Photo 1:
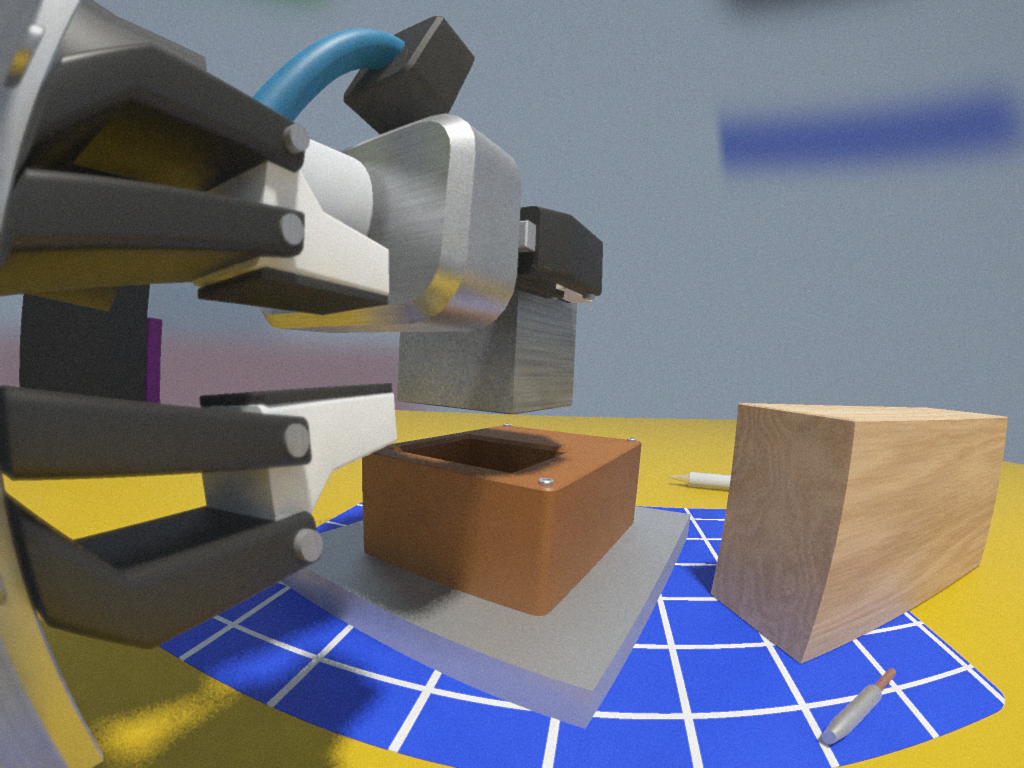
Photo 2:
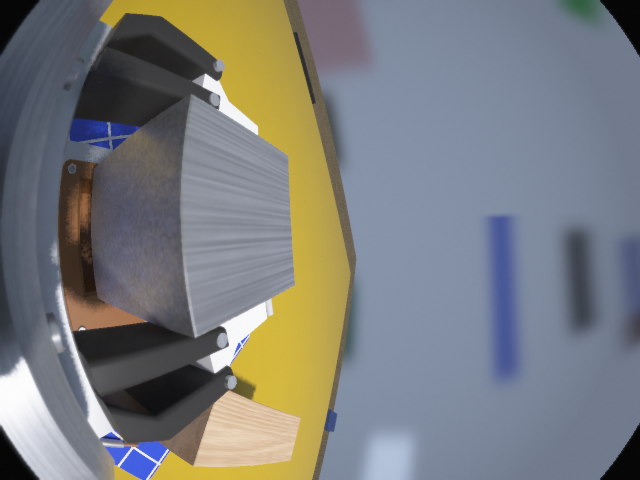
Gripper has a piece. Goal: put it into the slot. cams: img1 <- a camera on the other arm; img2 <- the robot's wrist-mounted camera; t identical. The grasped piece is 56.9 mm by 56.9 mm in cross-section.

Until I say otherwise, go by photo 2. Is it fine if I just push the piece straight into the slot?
Yes. It's lined up and straight, so slide it straight in.

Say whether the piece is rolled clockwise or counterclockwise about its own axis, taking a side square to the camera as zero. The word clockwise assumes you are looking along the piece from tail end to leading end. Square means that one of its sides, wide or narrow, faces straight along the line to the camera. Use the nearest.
clockwise

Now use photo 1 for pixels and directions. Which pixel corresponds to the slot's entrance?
(485, 449)

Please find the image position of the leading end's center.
(488, 403)

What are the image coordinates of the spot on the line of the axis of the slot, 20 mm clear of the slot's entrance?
(487, 405)

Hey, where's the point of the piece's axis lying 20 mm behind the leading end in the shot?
(490, 358)

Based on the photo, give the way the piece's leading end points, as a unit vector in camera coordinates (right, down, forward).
[-0.05, 1.00, 0.04]

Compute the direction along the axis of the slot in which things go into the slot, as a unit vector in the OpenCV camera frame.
[-0.05, 1.00, 0.04]

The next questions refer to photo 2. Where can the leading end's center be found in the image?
(140, 231)

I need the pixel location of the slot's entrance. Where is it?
(125, 233)

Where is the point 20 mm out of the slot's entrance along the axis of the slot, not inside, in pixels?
(140, 230)

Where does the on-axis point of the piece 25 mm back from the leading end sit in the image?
(166, 227)

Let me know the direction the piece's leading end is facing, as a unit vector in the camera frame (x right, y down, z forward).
[-0.95, 0.05, 0.29]

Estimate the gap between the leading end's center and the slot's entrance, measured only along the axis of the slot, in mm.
21

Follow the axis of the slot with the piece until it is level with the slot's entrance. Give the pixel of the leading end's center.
(125, 234)

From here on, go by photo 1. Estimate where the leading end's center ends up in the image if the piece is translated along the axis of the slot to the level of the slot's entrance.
(486, 449)
